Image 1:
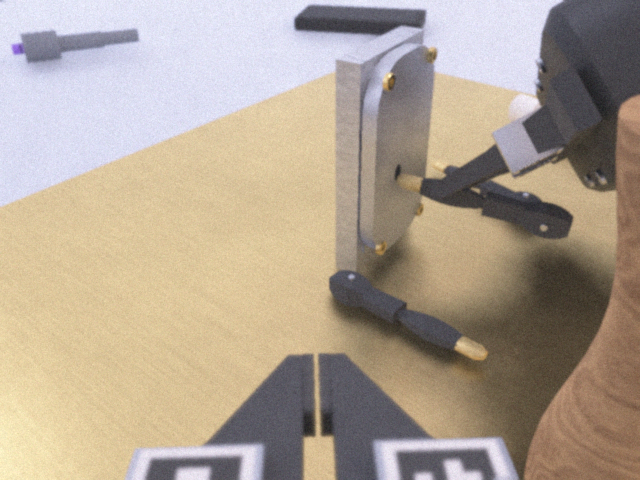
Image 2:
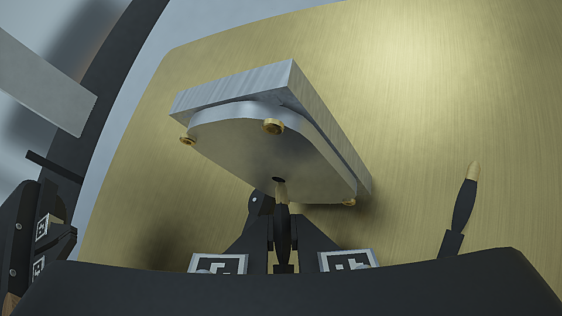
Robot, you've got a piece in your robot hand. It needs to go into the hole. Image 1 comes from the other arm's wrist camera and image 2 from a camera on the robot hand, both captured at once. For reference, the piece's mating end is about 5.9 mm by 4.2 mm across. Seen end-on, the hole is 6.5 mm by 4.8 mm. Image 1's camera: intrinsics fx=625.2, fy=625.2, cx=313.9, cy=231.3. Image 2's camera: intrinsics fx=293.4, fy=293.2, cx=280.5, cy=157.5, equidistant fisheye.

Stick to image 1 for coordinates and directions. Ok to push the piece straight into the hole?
No. Swing the piece's rear end 11.4° toward the viewer, pivoting on its tip. Shift the piece 2 mm toward the top of the picture and 1 mm toward the viewer. Then slide it straight in.
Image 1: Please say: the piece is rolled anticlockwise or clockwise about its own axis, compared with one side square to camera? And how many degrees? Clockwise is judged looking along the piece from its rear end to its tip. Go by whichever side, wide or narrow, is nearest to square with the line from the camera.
Unclear from this view: somewhere between 20.0° anticlockwise and 49.0° anticlockwise. A closer look or another angle would help.
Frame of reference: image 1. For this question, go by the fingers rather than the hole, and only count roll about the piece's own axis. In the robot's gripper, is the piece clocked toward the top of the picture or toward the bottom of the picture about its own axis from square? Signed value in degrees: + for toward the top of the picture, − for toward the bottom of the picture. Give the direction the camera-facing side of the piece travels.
-30.1
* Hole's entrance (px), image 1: (397, 172)
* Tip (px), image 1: (397, 179)
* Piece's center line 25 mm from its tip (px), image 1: (466, 198)
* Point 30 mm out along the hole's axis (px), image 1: (477, 194)
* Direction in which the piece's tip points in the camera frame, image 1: [-0.91, -0.29, 0.29]
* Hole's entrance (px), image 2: (278, 179)
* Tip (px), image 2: (281, 183)
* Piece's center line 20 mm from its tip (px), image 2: (282, 234)
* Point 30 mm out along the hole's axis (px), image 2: (264, 257)
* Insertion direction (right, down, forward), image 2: [0.17, -0.91, 0.39]
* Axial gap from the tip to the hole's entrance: 0 mm
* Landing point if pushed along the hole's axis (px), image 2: (281, 182)
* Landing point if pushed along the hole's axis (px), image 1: (397, 179)
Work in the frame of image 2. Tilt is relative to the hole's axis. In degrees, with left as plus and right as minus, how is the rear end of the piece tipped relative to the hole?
-11.4°
